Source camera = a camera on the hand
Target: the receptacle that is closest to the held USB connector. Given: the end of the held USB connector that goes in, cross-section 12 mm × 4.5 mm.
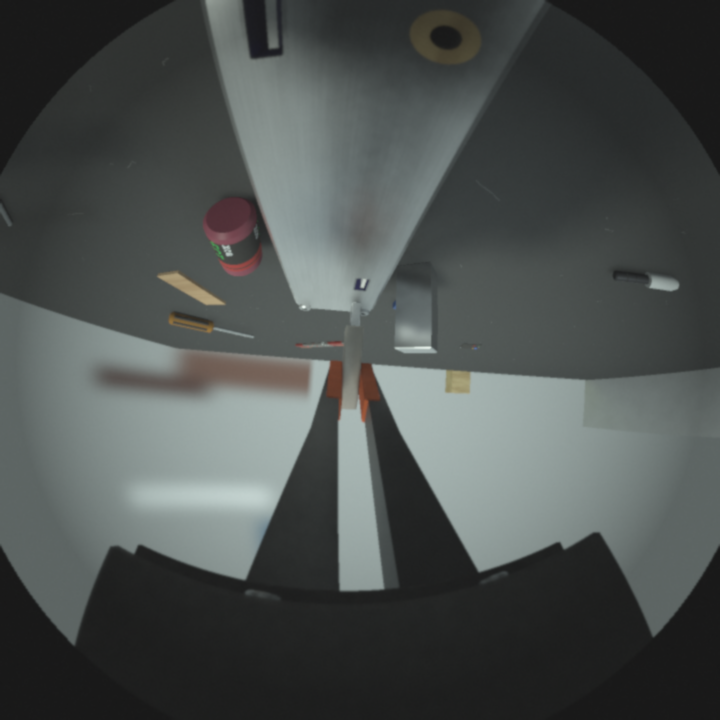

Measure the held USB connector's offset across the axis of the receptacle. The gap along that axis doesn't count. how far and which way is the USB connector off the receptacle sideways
2 mm left

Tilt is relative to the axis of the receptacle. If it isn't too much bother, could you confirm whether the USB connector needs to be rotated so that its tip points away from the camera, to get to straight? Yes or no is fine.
Yes

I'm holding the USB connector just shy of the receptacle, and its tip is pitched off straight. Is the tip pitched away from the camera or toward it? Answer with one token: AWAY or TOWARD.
TOWARD

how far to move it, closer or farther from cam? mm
closer, 24 mm

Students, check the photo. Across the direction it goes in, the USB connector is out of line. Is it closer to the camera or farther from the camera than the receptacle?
Farther
